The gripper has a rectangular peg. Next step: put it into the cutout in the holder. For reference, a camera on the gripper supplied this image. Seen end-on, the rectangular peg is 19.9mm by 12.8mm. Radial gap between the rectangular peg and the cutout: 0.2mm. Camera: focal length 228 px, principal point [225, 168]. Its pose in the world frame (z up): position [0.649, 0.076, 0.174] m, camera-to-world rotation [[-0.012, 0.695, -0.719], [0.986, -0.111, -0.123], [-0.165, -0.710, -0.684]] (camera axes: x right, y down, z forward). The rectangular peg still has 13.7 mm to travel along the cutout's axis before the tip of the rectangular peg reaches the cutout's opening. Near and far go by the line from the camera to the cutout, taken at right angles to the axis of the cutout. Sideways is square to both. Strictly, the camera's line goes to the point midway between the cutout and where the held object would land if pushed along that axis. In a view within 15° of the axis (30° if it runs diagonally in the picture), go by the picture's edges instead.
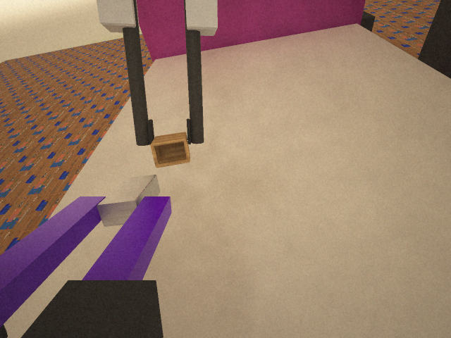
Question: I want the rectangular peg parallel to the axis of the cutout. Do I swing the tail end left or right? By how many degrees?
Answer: 9° right
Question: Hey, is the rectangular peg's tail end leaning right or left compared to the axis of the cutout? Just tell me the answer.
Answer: left
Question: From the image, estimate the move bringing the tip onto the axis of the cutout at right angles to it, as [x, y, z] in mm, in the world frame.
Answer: [-10.1, 19.8, 11.1]
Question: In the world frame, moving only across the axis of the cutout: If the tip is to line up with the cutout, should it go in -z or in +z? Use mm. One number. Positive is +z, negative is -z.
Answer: 11
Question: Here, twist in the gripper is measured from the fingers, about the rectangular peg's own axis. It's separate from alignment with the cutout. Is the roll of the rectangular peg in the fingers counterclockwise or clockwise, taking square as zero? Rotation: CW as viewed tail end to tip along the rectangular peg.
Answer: counterclockwise
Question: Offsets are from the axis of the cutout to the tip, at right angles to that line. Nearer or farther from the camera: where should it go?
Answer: nearer
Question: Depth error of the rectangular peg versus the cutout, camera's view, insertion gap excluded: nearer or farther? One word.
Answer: farther
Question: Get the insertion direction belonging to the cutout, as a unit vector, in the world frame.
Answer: [-0.89, -0.24, -0.38]
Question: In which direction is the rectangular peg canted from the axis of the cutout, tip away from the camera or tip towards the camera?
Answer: towards
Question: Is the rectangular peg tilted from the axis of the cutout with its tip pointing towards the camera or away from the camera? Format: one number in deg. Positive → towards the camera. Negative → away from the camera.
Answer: 4
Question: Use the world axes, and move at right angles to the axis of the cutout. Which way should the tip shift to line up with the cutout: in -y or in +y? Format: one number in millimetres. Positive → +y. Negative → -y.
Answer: 20
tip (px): [143, 185]
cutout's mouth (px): [170, 153]
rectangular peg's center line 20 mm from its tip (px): [132, 199]
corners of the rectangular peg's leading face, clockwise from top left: [126, 177], [156, 174], [160, 192], [131, 195]
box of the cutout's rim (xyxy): [153, 141, 187, 164]
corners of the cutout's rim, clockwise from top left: [153, 146], [183, 141], [187, 159], [158, 164]
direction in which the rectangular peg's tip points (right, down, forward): [0.00, -0.33, 0.94]
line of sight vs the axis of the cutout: 16°
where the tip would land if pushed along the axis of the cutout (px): [146, 177]
